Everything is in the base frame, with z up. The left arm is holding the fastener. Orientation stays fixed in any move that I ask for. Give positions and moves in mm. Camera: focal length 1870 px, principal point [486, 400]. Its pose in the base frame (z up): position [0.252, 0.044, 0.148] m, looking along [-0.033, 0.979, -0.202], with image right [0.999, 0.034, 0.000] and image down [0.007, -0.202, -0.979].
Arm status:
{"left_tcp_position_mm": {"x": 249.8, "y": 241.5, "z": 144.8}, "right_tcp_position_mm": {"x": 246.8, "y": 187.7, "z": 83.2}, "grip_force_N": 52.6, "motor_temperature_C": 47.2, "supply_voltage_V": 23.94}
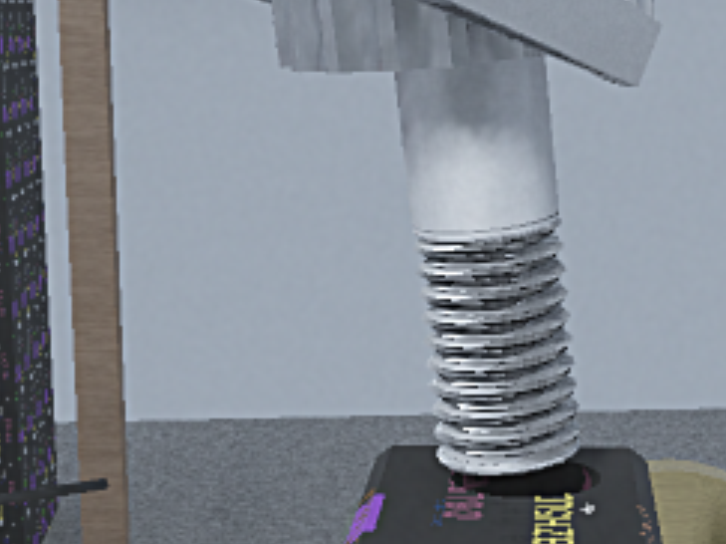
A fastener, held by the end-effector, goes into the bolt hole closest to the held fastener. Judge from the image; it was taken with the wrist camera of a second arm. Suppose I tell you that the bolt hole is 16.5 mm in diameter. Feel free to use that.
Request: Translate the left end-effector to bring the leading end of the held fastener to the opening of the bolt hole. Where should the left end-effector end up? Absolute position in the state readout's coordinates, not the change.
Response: {"x": 251.5, "y": 242.6, "z": 141.9}
